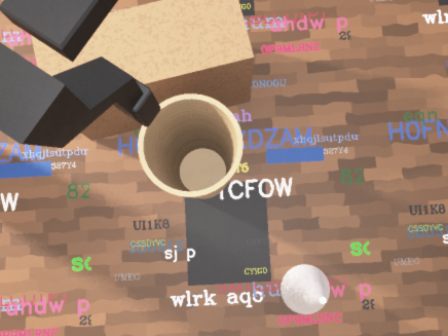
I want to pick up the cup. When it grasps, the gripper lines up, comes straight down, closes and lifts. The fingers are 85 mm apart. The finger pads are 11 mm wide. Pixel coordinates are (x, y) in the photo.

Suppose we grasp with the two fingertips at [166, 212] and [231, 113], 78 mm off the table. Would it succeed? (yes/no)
yes
